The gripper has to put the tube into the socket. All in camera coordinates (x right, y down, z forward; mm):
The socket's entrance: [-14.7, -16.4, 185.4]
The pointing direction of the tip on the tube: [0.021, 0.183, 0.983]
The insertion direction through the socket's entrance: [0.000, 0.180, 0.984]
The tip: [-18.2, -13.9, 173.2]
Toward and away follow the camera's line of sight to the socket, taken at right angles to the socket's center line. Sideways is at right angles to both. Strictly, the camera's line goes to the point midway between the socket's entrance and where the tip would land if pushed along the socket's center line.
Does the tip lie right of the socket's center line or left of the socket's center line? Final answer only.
left
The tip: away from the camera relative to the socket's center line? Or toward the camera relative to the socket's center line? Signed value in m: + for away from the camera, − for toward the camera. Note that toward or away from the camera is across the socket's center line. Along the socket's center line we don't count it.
-0.0032
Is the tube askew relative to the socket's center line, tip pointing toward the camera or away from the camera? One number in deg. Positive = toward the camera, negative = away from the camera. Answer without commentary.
1
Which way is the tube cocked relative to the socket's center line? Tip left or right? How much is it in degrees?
right, 1°
